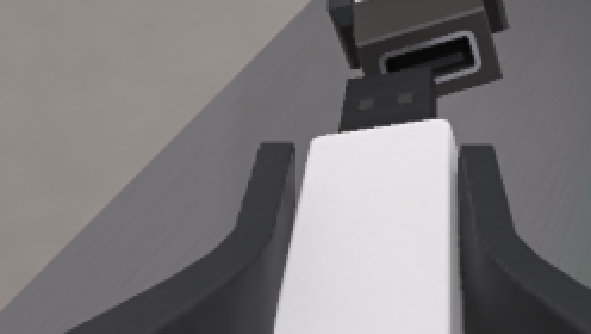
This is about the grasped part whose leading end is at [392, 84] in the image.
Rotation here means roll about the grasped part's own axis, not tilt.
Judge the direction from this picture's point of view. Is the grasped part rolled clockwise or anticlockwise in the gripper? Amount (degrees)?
anticlockwise, 14 deg
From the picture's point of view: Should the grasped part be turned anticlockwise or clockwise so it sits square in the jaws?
clockwise
